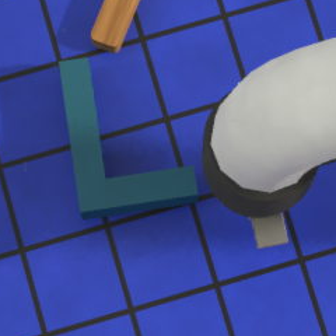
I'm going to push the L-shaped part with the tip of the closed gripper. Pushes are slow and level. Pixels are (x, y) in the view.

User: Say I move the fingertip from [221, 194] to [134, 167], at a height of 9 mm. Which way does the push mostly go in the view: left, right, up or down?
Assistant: left

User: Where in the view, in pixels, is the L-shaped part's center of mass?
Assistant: [109, 157]

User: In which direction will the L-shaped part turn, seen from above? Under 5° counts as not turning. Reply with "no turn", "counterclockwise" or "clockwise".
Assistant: no turn
